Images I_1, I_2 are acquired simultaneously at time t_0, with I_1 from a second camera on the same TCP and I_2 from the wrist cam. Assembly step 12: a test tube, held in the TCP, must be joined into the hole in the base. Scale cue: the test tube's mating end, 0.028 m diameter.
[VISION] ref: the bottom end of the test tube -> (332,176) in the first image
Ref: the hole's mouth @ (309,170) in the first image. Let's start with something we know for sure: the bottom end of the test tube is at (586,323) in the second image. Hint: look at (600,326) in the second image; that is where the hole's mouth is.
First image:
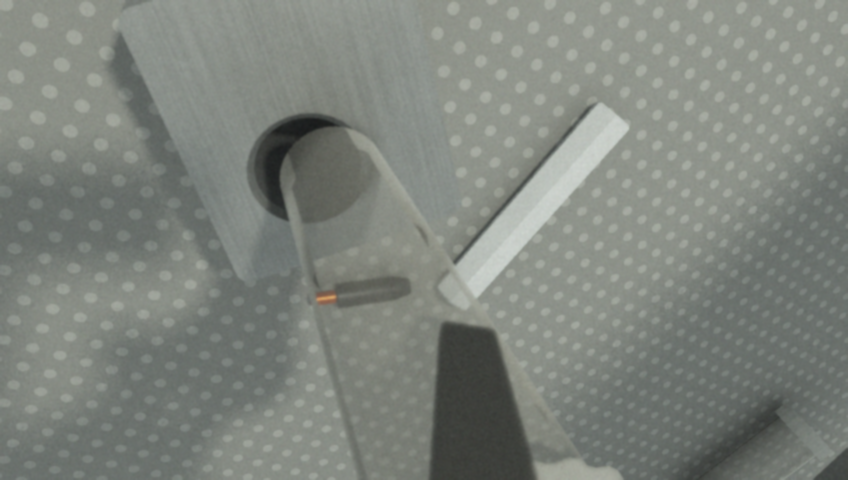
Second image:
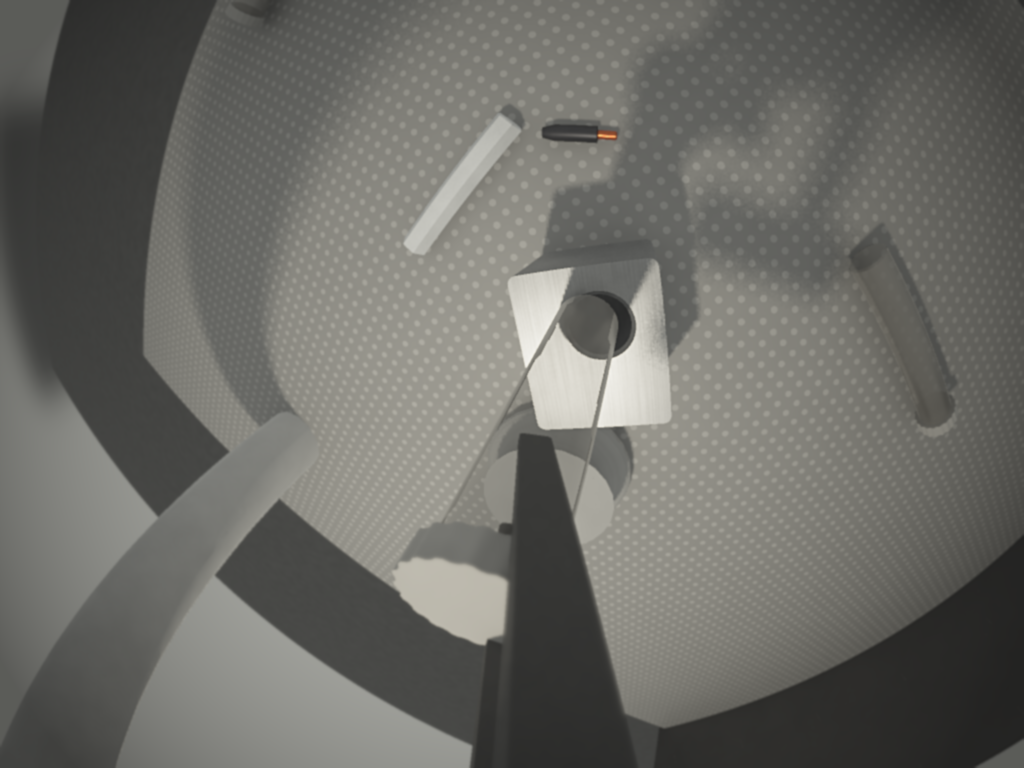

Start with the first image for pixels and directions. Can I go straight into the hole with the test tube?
Not yet. Tilt the test tube's rear end 2° left and 5° away from the camera, pivoting on its tip. Shift the test tube 5.5 mm left and 2.3 mm towards the camera. Then slide it straight in.
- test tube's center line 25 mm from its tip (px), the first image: (349,213)
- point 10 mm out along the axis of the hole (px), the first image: (314,187)
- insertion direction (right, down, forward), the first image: [-0.26, -0.52, 0.82]
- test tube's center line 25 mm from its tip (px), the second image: (577,348)
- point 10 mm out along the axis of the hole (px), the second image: (598,333)
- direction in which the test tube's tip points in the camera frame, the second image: [0.30, -0.52, 0.80]
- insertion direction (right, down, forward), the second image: [0.28, -0.44, 0.86]
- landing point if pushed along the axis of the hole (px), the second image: (587,322)
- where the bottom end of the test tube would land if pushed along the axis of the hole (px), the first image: (331,172)
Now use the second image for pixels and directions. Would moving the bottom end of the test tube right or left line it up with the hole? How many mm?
6.0 mm right
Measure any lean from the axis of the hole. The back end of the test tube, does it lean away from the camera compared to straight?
Yes
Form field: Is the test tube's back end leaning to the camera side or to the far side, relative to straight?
The back end leans 6° to the far side.
